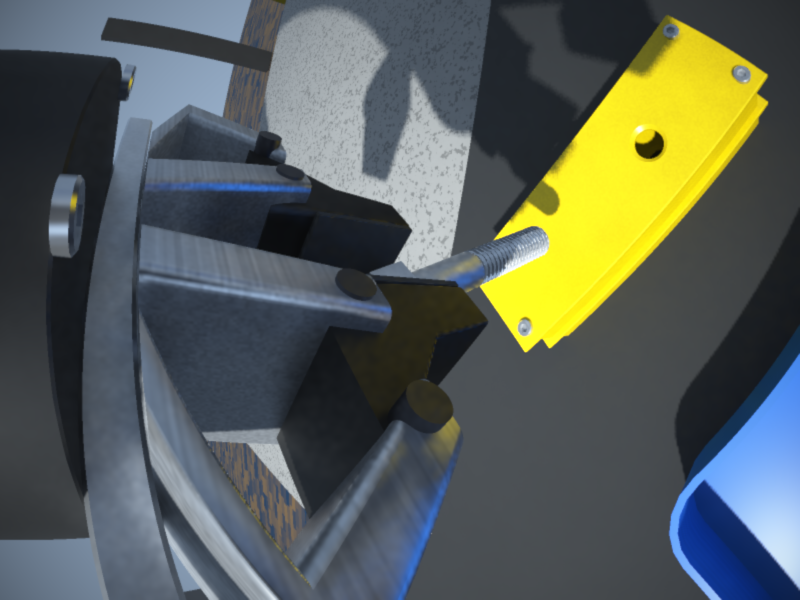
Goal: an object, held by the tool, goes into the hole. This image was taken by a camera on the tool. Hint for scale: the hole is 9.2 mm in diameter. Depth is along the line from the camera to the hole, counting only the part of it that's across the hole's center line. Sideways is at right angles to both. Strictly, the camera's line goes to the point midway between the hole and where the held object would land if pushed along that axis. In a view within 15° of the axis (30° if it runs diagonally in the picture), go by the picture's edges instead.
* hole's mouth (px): (648, 142)
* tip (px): (536, 240)
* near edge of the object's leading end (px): (548, 249)
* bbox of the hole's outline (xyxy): [633, 127, 663, 158]
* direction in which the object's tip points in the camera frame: [0.78, -0.34, 0.53]
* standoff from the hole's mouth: 21.7 mm
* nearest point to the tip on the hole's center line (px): (624, 110)
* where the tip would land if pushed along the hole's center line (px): (572, 251)
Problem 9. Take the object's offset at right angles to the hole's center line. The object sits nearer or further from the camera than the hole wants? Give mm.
Further, 1.1 mm.
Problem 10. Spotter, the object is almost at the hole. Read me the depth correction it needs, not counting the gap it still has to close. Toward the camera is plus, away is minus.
+1.1 mm
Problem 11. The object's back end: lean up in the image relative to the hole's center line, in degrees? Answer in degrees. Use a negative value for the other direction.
-19
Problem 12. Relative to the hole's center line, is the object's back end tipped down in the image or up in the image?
down
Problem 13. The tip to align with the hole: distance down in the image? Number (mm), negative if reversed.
-39.4
